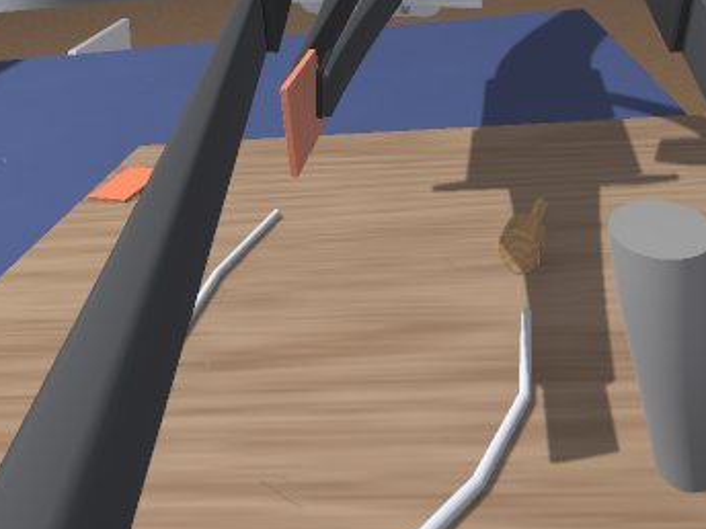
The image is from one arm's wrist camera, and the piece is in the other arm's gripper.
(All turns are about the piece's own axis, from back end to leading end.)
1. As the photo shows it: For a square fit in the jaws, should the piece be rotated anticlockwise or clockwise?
Clockwise
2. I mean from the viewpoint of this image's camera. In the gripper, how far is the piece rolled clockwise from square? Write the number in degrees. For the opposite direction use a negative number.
-7
